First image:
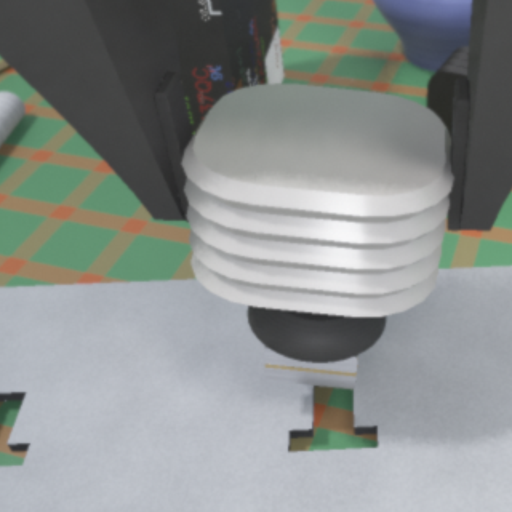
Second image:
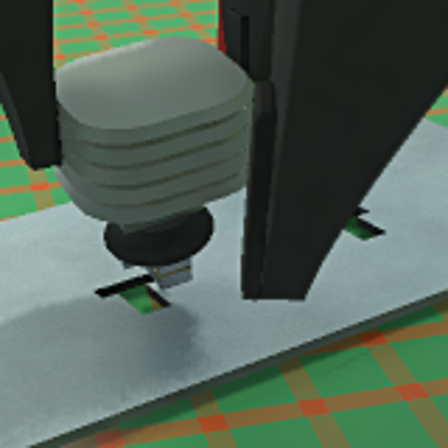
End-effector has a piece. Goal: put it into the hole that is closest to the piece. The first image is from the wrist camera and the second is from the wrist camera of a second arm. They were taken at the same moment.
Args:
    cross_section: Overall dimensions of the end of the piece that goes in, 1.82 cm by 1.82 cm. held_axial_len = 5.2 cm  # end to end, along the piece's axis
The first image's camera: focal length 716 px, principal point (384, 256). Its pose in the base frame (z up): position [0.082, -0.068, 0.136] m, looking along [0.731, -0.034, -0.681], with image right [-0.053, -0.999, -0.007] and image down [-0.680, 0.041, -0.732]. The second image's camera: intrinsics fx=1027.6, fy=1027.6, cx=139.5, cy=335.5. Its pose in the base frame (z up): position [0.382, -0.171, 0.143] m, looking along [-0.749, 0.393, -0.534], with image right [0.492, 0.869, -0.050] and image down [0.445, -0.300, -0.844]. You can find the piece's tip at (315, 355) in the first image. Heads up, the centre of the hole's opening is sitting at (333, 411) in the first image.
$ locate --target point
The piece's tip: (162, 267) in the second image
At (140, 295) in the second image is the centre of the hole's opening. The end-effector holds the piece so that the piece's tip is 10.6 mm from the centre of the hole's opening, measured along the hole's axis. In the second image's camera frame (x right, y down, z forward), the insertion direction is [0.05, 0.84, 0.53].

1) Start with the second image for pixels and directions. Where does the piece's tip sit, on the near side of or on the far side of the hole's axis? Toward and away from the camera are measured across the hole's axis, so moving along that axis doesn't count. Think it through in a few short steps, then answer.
The second image: tip at (162, 267), hole at (140, 295)
The first image: tip at (315, 355), hole at (333, 411)
Let g be the gap along the axis, d the offset away from the second image's camera, and s the offset to the right in the second image
s ≈ 6.2 mm
In the second image it looks 6.7 mm out along the axis: 0.87 g + 0.5 d - 0.01 s = 6.7
In the first image it looks 12.1 mm out along the axis: 0.57 g - 0.69 d + 0.45 s = 12.1
Solving: g = 10.5 mm, d = -4.8 mm
So: near side

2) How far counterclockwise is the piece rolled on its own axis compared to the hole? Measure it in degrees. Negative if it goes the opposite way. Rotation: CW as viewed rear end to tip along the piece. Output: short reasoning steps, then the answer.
Across its tip, its midline runs from (131, 277) to (192, 257)
Matched to the hole, that would run from (133, 279) to (190, 255)
So it's rolled about 6° clockwise
So: -6

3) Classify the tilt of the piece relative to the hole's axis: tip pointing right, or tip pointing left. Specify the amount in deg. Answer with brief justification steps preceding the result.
Tip at (162, 267)
50 mm back along its center line: (146, 89)
If it were straight, that would be at (153, 76)
The difference has a component of 7.9 px left
At about 4.41 px/mm, that's 7.9 / 4.41 = 1.8 mm
Its rear end leans asin(1.8 / 50) = 2° that way, so its tip points right
So: right, 2 degrees

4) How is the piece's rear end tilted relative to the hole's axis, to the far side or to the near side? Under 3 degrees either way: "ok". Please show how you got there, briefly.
Tip at (162, 267)
50 mm back along its center line: (146, 89)
If it were straight, that would be at (153, 76)
The difference has a component of 10.3 px to the near side
At about 1.44 px/mm, that's 10.3 / 1.44 = 7.2 mm
Its rear end leans asin(7.2 / 50) = 8° that way, so its tip points to the far side
So: near side
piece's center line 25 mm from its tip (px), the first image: (319, 261)
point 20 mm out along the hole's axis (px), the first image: (327, 352)
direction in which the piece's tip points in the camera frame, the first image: [-0.09, 0.80, 0.59]
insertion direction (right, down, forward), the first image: [0.01, 0.73, 0.68]
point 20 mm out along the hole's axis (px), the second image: (136, 227)
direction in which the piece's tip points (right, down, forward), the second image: [0.08, 0.76, 0.65]
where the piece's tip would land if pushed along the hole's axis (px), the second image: (163, 303)
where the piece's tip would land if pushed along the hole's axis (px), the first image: (319, 385)

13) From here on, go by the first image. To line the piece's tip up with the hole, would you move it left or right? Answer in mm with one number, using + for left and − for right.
-2.4

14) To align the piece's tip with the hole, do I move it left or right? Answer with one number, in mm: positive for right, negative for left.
+2.4

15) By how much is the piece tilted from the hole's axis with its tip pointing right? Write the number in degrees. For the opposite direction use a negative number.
-6

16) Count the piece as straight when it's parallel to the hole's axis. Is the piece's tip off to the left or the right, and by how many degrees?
The left, 6°
